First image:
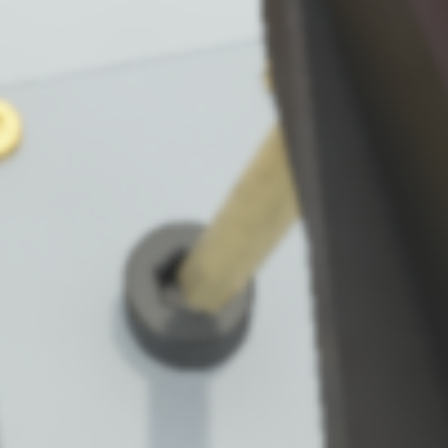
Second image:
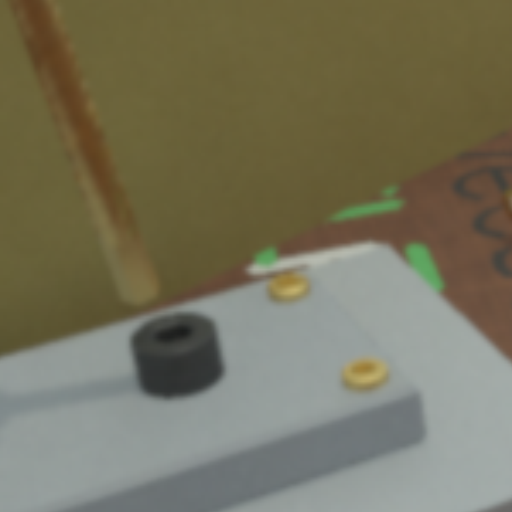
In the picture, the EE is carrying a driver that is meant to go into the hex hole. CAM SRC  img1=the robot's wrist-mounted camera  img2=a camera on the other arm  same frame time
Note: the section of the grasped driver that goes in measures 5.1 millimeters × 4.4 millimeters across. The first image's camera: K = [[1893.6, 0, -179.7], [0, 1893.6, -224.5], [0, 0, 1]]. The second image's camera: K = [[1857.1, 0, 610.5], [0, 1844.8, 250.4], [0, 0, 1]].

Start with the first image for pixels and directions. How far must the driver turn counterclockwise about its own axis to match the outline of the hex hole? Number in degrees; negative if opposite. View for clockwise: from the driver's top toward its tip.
-0.8

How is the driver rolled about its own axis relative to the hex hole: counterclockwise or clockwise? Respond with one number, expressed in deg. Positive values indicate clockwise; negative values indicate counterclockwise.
-0.8

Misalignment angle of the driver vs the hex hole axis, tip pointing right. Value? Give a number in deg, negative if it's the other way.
-9.0

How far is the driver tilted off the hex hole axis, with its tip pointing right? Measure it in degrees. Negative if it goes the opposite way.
-9.0

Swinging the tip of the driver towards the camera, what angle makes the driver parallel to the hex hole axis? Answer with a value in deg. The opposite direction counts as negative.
+5.5

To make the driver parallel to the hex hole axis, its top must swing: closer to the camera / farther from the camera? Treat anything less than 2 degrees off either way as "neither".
Farther

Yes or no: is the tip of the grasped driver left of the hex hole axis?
No

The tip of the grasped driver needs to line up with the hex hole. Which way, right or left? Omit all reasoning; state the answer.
Left

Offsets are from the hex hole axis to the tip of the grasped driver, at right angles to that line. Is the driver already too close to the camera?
Yes

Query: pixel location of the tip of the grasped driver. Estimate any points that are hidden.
(207, 284)

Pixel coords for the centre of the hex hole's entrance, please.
(188, 281)

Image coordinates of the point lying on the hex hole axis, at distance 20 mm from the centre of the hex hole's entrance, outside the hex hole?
(192, 189)

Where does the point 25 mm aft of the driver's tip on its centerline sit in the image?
(268, 198)

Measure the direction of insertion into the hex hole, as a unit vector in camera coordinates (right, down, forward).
[0.14, 0.58, 0.80]

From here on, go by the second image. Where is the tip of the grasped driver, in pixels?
(141, 295)

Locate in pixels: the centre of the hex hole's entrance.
(172, 331)

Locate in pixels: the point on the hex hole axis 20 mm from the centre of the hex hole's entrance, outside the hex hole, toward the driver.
(144, 197)

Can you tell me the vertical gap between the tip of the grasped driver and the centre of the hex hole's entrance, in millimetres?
6.9 mm

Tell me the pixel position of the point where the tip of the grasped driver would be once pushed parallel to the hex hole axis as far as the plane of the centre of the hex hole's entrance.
(151, 340)

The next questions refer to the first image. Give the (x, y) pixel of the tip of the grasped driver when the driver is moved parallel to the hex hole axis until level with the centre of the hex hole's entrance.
(205, 313)

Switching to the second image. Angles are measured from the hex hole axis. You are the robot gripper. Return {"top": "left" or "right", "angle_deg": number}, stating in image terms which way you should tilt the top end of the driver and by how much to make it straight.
{"top": "right", "angle_deg": 6.4}

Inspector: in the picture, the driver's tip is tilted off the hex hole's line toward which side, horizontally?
Right

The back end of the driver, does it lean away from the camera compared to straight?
No

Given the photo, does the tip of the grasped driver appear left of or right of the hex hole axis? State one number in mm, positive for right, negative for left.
-2.9
